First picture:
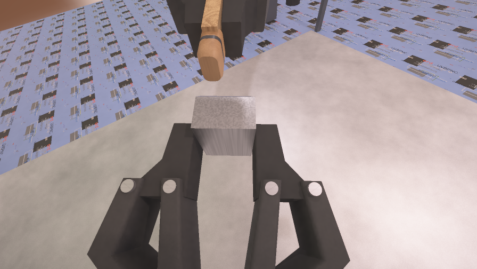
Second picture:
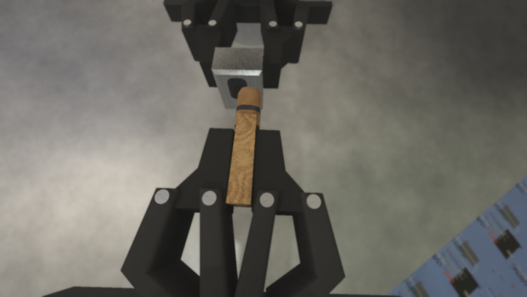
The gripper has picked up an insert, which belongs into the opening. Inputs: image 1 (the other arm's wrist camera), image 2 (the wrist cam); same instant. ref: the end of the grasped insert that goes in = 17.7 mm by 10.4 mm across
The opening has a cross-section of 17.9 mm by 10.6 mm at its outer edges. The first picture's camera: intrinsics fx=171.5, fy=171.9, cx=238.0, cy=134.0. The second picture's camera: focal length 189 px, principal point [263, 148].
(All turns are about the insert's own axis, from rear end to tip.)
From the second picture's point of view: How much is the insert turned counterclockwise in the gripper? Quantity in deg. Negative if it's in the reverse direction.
-1
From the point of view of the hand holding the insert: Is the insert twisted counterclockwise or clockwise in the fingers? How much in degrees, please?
clockwise, 1 degree
